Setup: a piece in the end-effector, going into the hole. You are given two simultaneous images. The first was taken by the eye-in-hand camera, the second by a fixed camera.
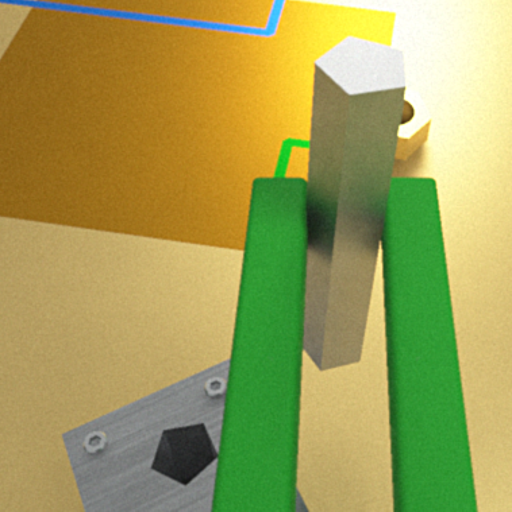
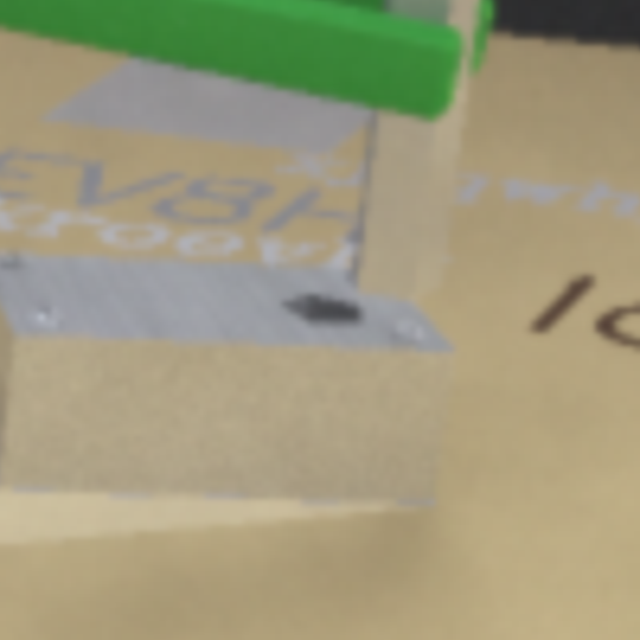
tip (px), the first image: (331, 342)
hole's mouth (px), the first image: (184, 452)
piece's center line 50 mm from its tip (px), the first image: (354, 153)
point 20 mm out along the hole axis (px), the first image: (165, 399)
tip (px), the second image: (393, 282)
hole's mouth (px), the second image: (323, 309)
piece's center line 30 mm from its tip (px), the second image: (418, 78)
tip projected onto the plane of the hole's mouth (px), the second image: (377, 388)
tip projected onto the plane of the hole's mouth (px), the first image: (334, 385)

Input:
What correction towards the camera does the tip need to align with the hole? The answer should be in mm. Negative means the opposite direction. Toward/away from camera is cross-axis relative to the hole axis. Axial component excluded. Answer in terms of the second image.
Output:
-31

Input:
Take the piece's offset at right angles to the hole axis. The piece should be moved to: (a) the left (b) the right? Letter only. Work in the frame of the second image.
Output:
a

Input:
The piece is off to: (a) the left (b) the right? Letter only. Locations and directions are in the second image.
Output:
b

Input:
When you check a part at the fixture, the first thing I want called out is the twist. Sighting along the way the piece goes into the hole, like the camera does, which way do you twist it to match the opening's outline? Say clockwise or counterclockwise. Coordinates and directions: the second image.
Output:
counterclockwise

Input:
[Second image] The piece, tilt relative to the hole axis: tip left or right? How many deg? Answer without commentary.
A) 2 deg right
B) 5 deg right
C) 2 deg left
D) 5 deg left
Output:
A

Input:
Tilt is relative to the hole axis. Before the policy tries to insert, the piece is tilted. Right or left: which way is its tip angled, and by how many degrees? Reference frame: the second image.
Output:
Right, 2 degrees

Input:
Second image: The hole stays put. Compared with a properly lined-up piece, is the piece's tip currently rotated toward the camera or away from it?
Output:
The tip is rotated 6° away from the camera.

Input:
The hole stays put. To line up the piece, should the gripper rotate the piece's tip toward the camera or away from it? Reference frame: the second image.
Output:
Rotate the tip 6° toward the camera.
